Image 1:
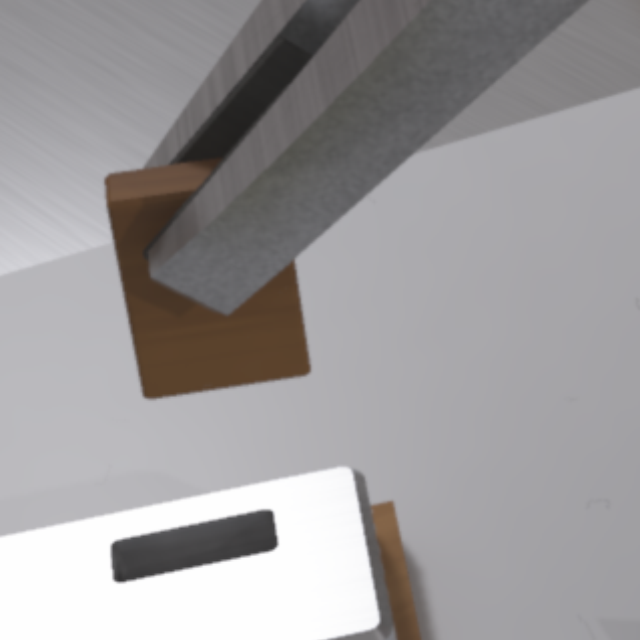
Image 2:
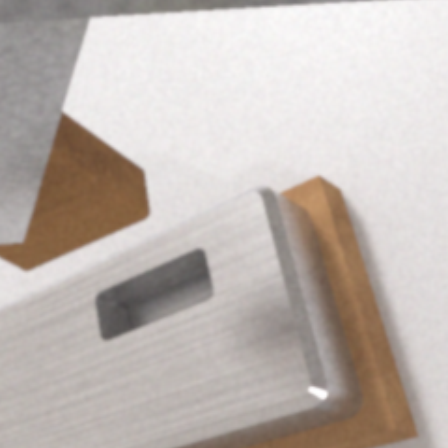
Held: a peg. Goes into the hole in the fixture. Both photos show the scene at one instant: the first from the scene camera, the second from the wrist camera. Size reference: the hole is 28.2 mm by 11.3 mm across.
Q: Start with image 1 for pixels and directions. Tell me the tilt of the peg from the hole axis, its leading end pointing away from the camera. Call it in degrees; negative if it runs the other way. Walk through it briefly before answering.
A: If it were straight, the peg would be seen about 50° from end-on
It's seen about 55° from end-on
Its tail end leans 55 - 50 = 5° further from the camera, so its leading end points nearer to the camera
Final answer: -5

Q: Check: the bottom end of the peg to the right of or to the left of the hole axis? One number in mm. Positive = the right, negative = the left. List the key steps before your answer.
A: Leading end at x=226, y=373, hole at x=194, y=545
Gap along the axis ≈ 35.5 mm
Pushed straight in, it lands at x=265, y=529
Its miss has a component of 73.1 px to the right
Scale that way ≈ 6.03 px/mm
Offset = 73.1 / 6.03 = 12.1 mm
Final answer: +12.1

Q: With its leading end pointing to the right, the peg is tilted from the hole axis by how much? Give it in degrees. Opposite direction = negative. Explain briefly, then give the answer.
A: Leading end at x=226, y=373
30 mm back along its center line: x=200, y=217
If it were straight, that would be at x=190, y=228
The difference has a component of 12.4 px to the right
At about 6.55 px/mm, that's 12.4 / 6.55 = 1.9 mm
Its tail end leans asin(1.9 / 30) = 4° that way, so its leading end points to the left
Final answer: -4
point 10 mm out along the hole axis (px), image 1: x=182, y=503
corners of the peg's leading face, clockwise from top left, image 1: x=145, y=370, x=302, y=346, x=307, y=375, x=148, y=400
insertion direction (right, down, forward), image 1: [0.04, 0.76, 0.65]
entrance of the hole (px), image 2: x=151, y=295
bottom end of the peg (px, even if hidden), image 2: x=84, y=223
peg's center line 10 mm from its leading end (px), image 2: x=47, y=200
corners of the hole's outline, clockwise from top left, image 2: x=93, y=294, x=203, y=245, x=215, y=297, x=101, y=343
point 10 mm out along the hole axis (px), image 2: x=120, y=284
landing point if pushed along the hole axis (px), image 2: x=200, y=273

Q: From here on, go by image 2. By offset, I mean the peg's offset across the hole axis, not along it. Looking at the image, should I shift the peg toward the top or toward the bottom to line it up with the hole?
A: Shift it toward the bottom of the image.

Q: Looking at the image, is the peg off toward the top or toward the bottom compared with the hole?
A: It's off toward the top of the image.

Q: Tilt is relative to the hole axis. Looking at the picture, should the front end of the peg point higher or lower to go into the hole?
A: higher

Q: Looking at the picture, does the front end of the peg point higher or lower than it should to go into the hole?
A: lower
